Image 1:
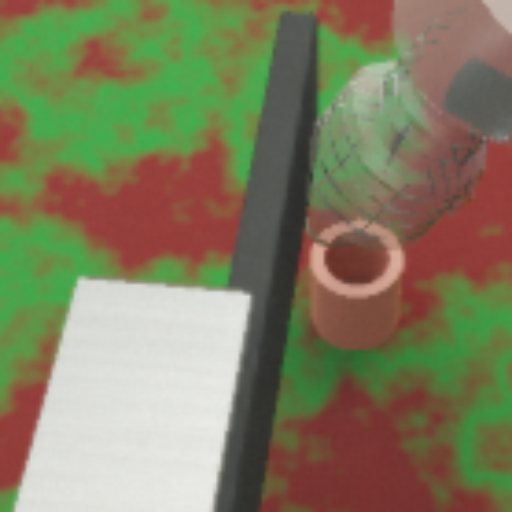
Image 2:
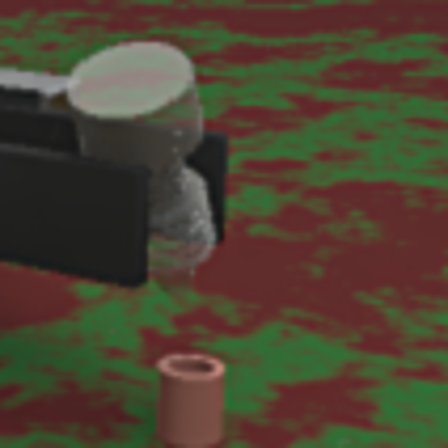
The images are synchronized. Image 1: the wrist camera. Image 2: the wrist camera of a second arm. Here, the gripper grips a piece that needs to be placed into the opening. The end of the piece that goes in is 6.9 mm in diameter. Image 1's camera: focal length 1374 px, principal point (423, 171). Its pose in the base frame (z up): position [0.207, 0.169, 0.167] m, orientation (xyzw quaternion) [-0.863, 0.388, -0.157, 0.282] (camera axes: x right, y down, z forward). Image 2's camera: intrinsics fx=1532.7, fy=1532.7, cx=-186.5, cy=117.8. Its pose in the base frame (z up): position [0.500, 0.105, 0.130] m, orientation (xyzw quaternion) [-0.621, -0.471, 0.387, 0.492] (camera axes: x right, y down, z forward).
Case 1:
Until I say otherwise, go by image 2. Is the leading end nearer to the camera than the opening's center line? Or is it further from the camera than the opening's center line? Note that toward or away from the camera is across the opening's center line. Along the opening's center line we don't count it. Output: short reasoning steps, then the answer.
Image 2: leading end at (175, 286), opening at (191, 366)
Image 1: leading end at (322, 229), opening at (356, 257)
Let g be the gap along the axis, d the offset away from image 2's camera, and s the offset to the right in image 2
s ≈ -3.1 mm
In image 2 it looks 13.5 mm out along the axis: 0.93 g + 0.36 d = 13.5
In image 1 it looks -3.9 mm across the axis (right is positive): -0.94 d - 0.34 s = -3.9
Solving: g = 12.5 mm, d = 5.3 mm
So: further
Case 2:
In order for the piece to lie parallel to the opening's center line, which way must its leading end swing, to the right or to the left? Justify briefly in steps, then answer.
Leading end at (175, 286)
30 mm back along its center line: (145, 153)
If it were straight, that would be at (181, 118)
The difference has a component of 33.6 px to the left
At about 6.16 px/mm, that's 33.6 / 6.16 = 5.5 mm
Its back end leans asin(5.5 / 30) = 11° that way, so its leading end points to the right
So: left
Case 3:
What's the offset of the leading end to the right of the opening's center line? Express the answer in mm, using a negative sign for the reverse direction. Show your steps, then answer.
Leading end at (175, 286), opening at (191, 366)
Gap along the axis ≈ 12.4 mm
Pushed straight in, it lands at (173, 354)
Its miss has a component of 18.6 px to the left
Scale that way ≈ 5.93 px/mm
Offset = 18.6 / 5.93 = 3.1 mm
So: -3.1
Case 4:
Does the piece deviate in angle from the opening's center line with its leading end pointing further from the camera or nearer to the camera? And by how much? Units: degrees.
25° further
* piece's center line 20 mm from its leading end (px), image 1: (412, 133)
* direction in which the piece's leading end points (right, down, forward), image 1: [-0.50, 0.51, 0.70]
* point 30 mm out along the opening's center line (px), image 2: (197, 197)
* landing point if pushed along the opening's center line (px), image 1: (322, 290)
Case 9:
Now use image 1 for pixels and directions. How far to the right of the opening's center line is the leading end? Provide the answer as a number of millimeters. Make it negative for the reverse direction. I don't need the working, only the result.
-4.0
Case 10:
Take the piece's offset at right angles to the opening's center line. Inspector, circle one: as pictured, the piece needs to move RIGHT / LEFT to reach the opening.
Right
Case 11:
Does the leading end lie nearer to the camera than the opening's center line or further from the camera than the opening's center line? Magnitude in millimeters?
4.7 mm nearer
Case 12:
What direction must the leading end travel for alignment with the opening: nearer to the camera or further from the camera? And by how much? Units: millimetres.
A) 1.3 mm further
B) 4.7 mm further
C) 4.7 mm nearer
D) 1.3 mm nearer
B
